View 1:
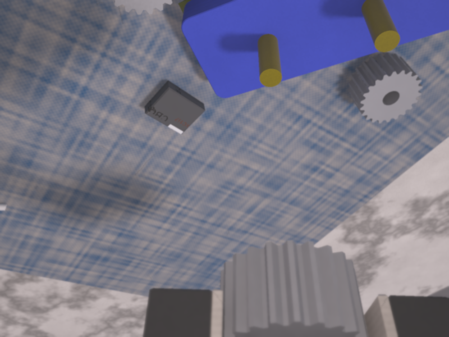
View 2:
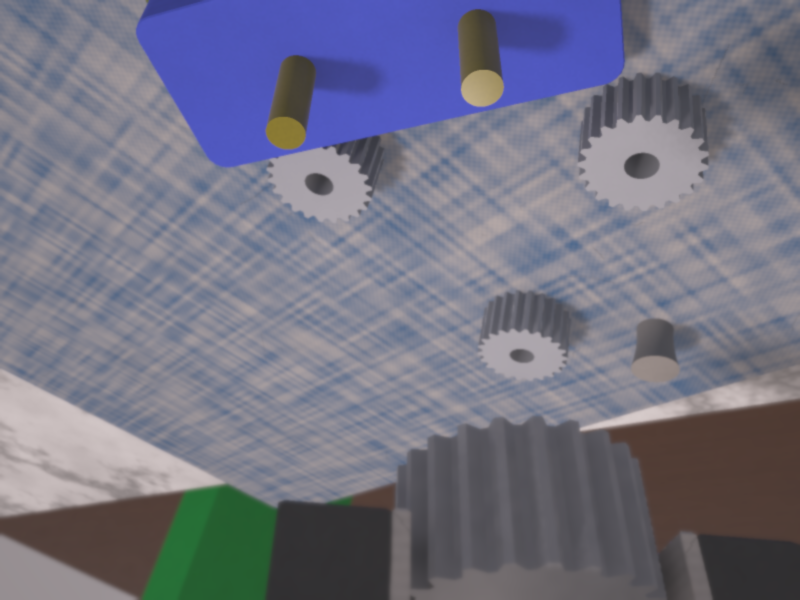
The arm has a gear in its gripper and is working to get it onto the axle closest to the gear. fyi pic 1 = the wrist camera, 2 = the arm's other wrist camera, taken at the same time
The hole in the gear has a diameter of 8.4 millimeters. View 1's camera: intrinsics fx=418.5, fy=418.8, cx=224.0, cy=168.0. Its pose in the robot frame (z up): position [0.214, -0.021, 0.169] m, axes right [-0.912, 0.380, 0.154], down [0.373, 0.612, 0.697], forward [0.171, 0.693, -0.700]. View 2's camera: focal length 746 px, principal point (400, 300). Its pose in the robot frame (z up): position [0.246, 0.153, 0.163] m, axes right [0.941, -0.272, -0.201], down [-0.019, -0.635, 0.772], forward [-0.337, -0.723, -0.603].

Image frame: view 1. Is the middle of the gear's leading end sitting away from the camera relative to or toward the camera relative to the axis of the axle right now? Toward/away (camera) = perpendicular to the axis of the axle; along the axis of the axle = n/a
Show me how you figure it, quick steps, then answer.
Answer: View 1: leading end at (286, 275), axle at (270, 78)
View 2: leading end at (515, 480), axle at (482, 88)
Let g be the gap along the axis, d the offset away from view 1's camera, and s the offset to the right in view 1
s ≈ -0.2 mm
In view 1 it looks 44.5 mm out along the axis: 0.6 g + 0.8 d = 44.5
In view 2 it looks 48.0 mm out along the axis: 0.55 g - 0.83 d - 0.1 s = 48.0
Solving: g = 80.3 mm, d = -4.6 mm
Answer: toward

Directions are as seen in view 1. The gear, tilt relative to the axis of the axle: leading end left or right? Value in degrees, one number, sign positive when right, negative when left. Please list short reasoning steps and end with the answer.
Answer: Leading end at (286, 275)
10 mm back along its center line: (290, 318)
If it were straight, that would be at (290, 318)
The difference has a component of 0.0 px right
At about 4.71 px/mm, that's 0.0 / 4.71 = 0.0 mm
Its back end leans asin(0.0 / 10) = 0° that way
Answer: 0
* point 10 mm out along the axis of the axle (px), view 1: (272, 95)
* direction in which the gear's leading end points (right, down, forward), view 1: [0.02, -0.76, 0.66]
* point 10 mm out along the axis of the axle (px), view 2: (485, 119)
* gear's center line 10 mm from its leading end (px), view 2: (522, 558)
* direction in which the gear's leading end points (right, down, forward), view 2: [0.02, -0.76, 0.66]
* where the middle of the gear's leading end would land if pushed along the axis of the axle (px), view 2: (482, 109)
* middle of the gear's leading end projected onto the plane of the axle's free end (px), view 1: (269, 67)
